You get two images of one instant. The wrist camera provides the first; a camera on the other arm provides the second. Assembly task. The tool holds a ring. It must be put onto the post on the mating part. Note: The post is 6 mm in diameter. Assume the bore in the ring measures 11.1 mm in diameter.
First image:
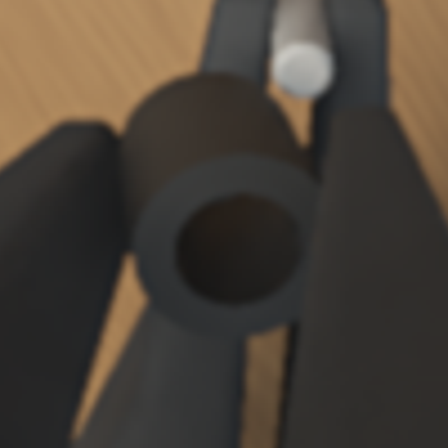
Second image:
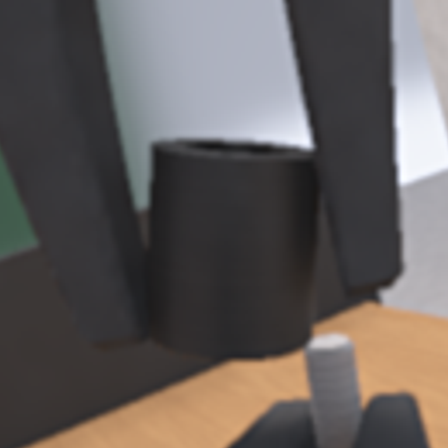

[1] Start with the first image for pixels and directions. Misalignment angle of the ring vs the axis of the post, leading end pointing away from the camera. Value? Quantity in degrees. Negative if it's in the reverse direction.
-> 1.8
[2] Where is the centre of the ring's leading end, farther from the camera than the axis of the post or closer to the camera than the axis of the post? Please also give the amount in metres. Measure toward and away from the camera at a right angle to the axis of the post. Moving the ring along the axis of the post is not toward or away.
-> 0.007 m farther
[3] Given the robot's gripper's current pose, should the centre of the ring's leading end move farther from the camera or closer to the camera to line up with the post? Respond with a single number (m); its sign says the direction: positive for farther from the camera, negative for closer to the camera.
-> -0.007
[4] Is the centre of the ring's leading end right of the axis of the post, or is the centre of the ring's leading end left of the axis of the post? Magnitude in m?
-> 0.010 m left
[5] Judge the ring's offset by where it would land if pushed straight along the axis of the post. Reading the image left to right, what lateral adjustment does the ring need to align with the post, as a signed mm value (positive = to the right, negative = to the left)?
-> +10 mm
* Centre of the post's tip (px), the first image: (303, 73)
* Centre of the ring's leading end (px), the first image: (207, 154)
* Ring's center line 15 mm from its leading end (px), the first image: (229, 223)
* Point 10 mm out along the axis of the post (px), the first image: (307, 114)
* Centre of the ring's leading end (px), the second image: (230, 335)
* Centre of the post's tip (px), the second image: (327, 341)
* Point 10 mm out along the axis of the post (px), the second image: (316, 257)
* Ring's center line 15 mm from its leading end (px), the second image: (234, 197)
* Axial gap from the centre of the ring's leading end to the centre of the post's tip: 0.004 m
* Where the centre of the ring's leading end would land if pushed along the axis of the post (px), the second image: (236, 370)
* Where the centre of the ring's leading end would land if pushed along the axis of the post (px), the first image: (208, 136)
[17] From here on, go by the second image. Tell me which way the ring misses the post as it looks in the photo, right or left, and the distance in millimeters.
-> Left, 11 millimeters
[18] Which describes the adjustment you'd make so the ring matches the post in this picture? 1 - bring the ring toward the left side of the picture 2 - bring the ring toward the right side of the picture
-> 2
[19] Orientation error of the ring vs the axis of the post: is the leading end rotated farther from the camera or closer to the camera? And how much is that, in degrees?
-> 0.2° closer
